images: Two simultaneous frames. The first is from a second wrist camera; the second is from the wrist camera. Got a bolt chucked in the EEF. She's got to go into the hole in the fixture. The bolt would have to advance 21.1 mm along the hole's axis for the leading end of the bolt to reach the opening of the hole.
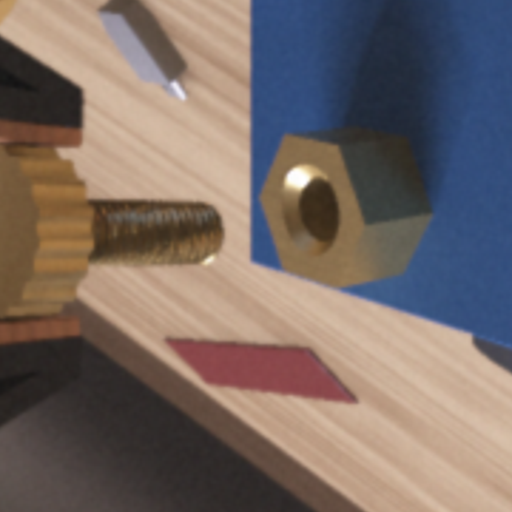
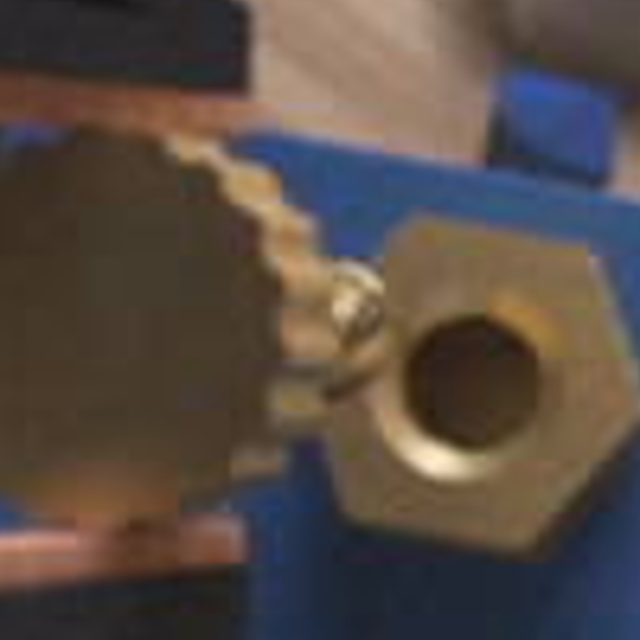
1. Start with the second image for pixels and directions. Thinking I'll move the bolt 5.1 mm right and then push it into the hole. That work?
No. Swing the bolt's tail end 10° right and 8° up in the image, pivoting on its tip. Then make that move, and slide it straight in.
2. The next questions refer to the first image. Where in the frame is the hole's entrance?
(310, 210)
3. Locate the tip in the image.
(203, 232)
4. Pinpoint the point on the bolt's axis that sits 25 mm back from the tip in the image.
(38, 232)
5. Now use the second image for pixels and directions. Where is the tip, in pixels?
(330, 330)
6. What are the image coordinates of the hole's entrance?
(467, 380)
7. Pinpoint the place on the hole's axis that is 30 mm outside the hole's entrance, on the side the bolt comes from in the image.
(398, 308)
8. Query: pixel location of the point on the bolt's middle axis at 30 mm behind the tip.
(111, 329)
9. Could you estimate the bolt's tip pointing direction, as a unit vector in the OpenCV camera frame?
[0.12, 0.02, 0.99]
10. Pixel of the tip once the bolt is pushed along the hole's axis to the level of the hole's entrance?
(386, 378)
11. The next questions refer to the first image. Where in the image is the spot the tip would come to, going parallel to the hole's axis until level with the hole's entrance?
(333, 210)
